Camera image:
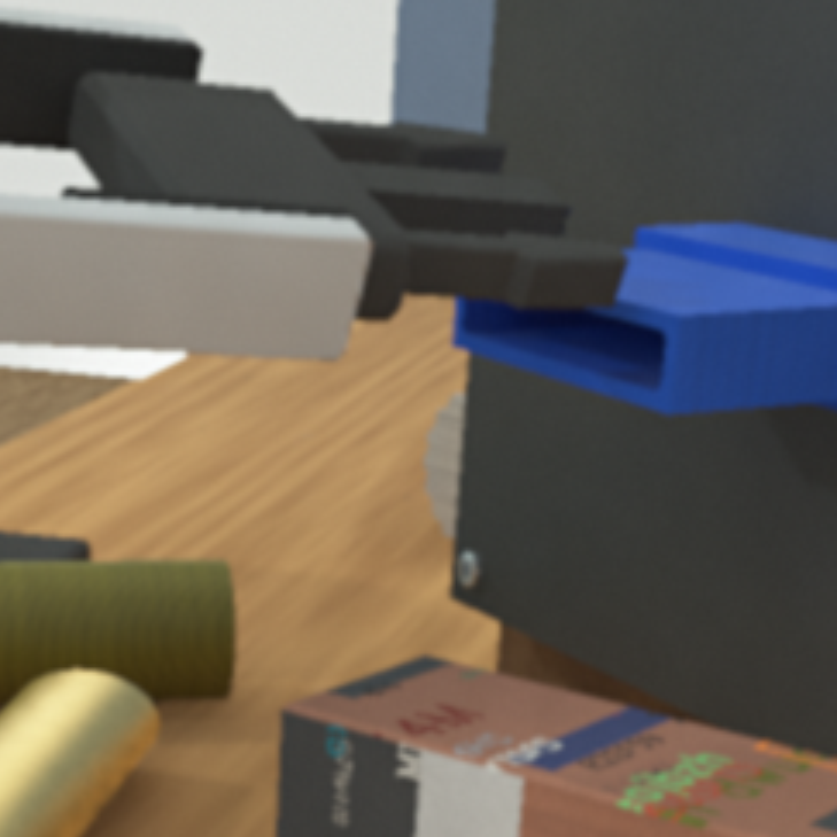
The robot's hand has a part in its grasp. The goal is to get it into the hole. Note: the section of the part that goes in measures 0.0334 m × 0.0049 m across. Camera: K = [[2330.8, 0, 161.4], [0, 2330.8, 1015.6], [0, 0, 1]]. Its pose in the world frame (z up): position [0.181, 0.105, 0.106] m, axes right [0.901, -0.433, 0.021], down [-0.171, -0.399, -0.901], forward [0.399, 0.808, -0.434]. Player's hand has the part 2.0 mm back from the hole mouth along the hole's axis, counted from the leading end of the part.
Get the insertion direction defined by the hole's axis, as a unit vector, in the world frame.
[1.00, 0.00, 0.00]
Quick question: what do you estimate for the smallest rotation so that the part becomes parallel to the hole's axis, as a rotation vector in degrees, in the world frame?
[0, -5, 6]
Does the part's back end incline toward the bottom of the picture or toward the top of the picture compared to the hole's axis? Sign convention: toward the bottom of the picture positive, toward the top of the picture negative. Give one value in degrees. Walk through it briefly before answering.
Leading end at [551, 217]
30 mm back along its center line: [259, 195]
If it were straight, that would be at [271, 229]
The difference has a component of 35.6 px toward the top of the picture
At about 11.77 px/mm, that's 35.6 / 11.77 = 3.0 mm
Its back end leans asin(3.0 / 30) = 6° that way, so its leading end points toward the bottom of the picture
So: -6
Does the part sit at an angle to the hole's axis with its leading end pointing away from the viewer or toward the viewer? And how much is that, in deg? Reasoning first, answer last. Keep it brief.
Leading end at [551, 217]
30 mm back along its center line: [259, 195]
If it were straight, that would be at [271, 229]
The difference has a component of 13.0 px away from the viewer
At about 5.26 px/mm, that's 13.0 / 5.26 = 2.5 mm
Its back end leans asin(2.5 / 30) = 5° that way, so its leading end points toward the viewer
So: Toward, 5°
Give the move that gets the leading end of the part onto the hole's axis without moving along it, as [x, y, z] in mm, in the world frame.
[0.0, 0.1, -10.6]
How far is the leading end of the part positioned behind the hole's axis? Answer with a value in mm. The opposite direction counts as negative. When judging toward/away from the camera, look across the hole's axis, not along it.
-1.9
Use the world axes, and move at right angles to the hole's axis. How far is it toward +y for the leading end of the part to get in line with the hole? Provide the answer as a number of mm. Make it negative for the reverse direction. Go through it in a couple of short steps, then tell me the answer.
Move toward the bottom of the picture ≈ 10.5 mm, along [0.00, -0.16, -0.99]
Move away from the viewer ≈ 1.9 mm, along [0.00, 0.99, -0.16]
y: 10.5 × -0.16 + 1.9 × 0.99 = 0.2 mm
So: +0.2
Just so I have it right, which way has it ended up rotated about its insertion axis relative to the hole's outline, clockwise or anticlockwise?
Clockwise
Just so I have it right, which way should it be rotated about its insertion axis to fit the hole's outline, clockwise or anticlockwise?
Anticlockwise
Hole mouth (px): [557, 331]
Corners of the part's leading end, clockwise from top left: [494, 132], [629, 258], [613, 310], [480, 181]
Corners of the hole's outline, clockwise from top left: [465, 277], [667, 330], [660, 392], [461, 332]
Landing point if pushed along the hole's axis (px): [569, 217]
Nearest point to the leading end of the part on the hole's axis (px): [540, 332]
